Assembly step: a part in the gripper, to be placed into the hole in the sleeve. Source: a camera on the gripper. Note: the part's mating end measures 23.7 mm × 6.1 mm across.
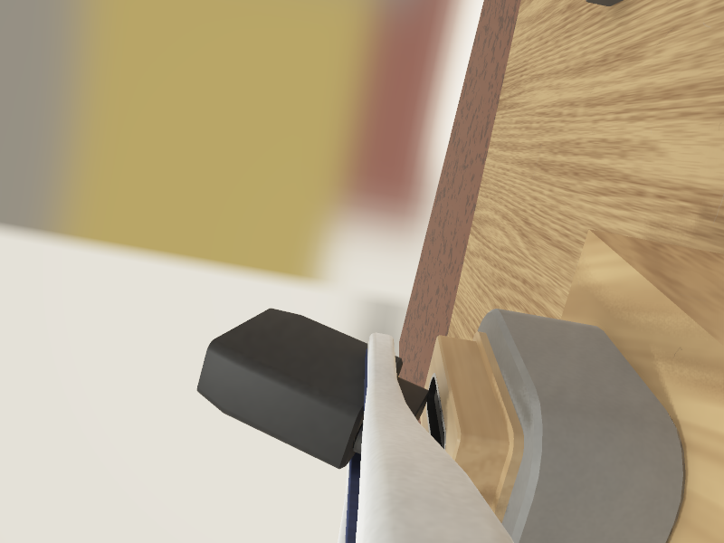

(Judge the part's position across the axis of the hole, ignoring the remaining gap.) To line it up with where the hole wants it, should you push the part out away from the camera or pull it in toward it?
Push out
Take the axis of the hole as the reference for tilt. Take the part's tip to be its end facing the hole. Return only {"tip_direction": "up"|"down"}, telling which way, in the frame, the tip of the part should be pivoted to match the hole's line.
{"tip_direction": "up"}
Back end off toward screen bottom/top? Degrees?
Toward screen top, 15°
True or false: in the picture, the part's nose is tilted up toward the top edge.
False
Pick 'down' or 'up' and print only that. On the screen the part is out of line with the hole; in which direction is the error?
down
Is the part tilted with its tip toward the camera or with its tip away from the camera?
It's tilted 13° with its tip toward the camera.
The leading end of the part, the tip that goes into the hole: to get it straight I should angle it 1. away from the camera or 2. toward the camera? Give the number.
1
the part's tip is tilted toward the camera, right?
yes
